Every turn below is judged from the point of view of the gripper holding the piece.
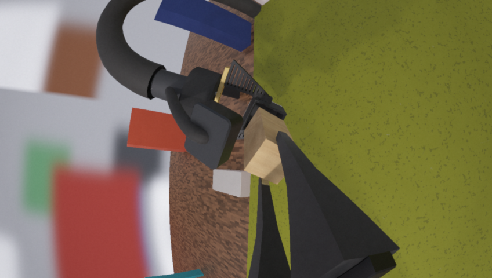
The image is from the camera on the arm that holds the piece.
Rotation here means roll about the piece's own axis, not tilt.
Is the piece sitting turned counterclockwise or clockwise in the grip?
Clockwise
